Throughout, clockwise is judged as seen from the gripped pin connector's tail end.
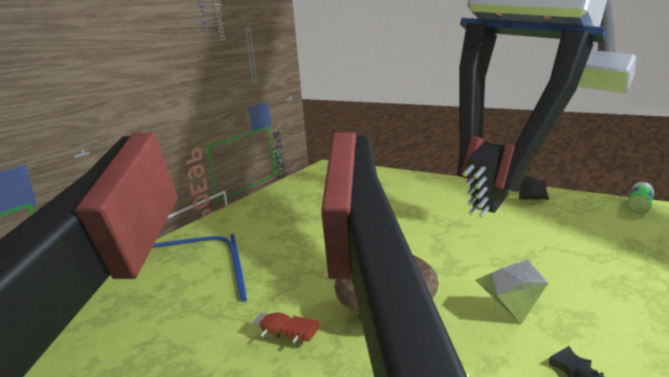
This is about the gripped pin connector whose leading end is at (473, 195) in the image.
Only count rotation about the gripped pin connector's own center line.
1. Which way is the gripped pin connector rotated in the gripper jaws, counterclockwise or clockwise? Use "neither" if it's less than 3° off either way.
Clockwise
